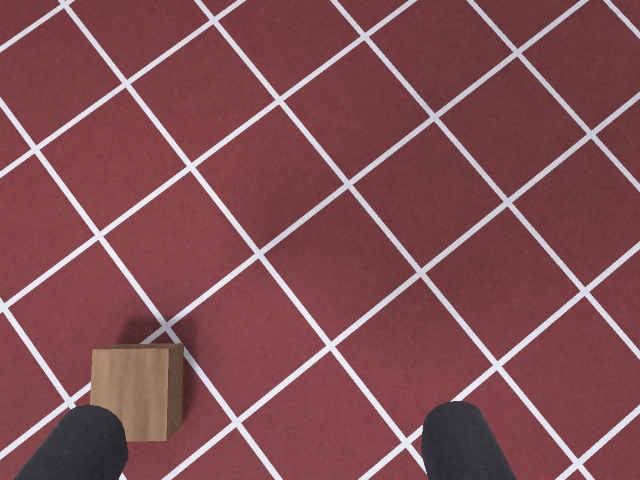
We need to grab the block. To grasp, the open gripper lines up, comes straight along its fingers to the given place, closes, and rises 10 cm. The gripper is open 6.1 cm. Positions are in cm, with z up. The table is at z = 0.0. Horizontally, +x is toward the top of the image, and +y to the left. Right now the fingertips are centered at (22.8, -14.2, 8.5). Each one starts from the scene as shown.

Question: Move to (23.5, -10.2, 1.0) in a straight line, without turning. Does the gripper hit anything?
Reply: Yes

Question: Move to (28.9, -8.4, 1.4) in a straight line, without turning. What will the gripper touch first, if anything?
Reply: Nothing

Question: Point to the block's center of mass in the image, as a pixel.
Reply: (139, 389)

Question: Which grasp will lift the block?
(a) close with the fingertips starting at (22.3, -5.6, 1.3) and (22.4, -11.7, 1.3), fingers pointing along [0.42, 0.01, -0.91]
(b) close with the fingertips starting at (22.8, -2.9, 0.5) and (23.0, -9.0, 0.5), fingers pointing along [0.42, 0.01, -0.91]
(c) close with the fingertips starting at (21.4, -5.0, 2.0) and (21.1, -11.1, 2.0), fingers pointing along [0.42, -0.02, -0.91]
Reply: (a)

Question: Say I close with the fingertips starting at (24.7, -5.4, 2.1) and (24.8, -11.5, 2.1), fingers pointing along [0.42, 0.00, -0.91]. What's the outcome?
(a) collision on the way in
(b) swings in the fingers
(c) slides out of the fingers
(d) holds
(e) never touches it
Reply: e

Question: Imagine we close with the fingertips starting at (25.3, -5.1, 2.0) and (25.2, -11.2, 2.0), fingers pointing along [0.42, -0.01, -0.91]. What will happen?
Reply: The fingers miss it, and close on air.

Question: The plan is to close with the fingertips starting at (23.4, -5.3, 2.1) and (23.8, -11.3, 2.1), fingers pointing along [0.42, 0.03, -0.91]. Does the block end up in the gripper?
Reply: No.

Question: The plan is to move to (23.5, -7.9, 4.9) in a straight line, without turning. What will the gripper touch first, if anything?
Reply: Nothing

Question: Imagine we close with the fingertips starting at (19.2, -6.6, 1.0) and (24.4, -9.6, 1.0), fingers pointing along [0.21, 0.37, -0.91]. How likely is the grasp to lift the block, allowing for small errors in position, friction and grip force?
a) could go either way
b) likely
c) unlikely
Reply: b

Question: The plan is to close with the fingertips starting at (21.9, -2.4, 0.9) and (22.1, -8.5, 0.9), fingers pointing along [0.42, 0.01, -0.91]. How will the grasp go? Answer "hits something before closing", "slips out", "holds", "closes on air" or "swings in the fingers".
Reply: hits something before closing

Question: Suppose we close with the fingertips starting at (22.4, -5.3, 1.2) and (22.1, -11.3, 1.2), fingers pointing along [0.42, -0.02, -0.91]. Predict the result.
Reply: It's held firmly, and lifts cleanly.

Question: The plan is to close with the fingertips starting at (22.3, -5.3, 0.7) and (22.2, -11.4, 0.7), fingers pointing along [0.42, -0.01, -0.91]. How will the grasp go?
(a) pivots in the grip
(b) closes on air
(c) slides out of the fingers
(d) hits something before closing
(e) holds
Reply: e

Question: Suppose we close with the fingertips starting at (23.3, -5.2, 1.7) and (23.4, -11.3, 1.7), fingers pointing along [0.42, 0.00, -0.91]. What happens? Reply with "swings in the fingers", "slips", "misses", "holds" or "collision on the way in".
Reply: holds
